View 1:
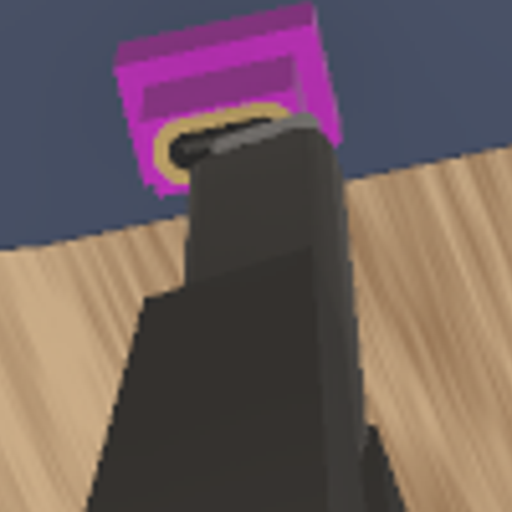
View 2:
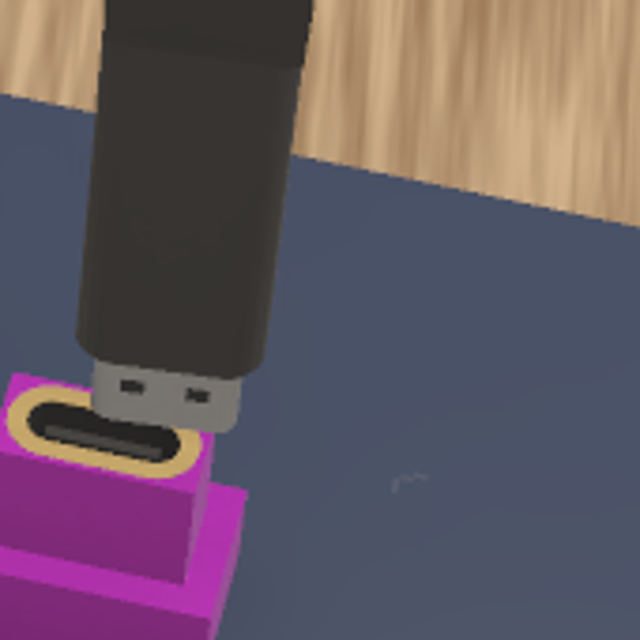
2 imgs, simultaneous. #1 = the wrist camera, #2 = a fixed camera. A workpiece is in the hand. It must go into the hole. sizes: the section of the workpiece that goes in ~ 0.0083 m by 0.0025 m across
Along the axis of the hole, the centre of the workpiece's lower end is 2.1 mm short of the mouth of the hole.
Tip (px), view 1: (265, 138)
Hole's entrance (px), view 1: (226, 143)
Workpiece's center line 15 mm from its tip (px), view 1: (267, 227)
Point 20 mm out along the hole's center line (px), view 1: (219, 254)
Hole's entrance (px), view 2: (103, 432)
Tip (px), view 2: (163, 412)
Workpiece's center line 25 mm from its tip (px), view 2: (196, 111)
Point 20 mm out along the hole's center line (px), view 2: (129, 185)
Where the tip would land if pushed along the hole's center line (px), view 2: (160, 437)
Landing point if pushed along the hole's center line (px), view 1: (265, 127)

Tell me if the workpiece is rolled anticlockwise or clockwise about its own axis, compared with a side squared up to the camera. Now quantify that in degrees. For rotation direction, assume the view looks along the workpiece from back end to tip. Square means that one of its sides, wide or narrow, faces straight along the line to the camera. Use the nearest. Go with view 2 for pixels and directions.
Clockwise, 2°

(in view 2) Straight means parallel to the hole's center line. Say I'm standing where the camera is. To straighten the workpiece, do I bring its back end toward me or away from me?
Away

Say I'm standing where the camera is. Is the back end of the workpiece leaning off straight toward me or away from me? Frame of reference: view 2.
Toward

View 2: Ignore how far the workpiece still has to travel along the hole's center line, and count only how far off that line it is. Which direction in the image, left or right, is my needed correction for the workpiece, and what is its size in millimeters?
Left, 3.2 mm

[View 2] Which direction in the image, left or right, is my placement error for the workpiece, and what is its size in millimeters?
Right, 3.2 mm

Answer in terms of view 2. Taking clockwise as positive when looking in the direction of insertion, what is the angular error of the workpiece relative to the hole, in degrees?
-6°
